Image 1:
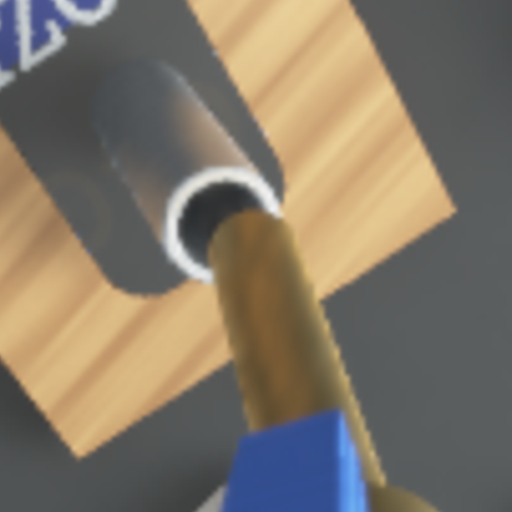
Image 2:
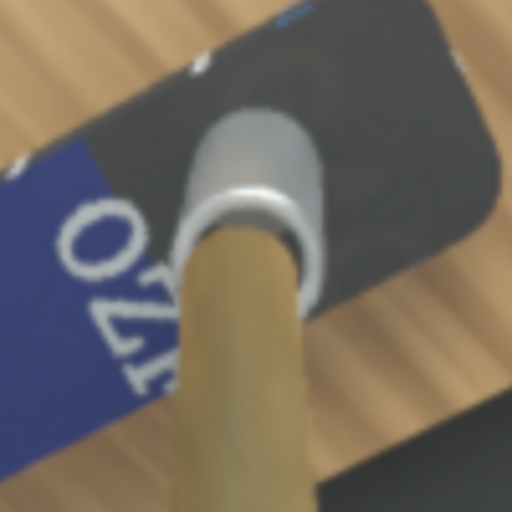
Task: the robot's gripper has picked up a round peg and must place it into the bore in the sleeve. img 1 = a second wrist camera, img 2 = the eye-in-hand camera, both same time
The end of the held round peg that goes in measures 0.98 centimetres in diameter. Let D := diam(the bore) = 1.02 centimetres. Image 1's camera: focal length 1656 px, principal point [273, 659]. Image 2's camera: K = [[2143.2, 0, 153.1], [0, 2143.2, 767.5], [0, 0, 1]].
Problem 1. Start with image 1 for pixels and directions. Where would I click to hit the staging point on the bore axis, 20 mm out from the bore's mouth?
[270, 296]

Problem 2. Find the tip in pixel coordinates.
[252, 249]

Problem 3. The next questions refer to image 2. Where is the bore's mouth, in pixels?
[248, 268]

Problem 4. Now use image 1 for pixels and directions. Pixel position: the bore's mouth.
[222, 227]

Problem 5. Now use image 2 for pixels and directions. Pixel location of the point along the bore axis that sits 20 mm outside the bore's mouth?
[243, 324]

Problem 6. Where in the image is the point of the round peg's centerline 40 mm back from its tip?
[243, 489]

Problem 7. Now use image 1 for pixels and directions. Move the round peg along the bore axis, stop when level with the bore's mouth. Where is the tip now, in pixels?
[232, 221]

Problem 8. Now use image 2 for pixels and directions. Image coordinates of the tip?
[238, 277]

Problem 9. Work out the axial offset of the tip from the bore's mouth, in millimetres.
8.6 mm

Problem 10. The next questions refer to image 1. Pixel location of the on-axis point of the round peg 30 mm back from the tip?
[291, 380]

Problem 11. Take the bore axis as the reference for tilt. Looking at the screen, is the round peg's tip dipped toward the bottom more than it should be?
No

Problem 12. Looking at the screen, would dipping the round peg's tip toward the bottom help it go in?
Yes

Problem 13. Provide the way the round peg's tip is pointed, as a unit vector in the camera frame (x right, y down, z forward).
[-0.13, -0.60, 0.79]

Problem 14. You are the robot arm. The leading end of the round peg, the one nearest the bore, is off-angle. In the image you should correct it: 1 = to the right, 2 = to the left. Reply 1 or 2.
2

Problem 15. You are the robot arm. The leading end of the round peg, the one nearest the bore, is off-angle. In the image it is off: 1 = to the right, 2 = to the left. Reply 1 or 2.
1

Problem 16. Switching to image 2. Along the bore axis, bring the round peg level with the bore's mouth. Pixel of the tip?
[241, 255]

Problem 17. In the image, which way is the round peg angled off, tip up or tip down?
Tip up

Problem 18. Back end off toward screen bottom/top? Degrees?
Toward screen bottom, 8°
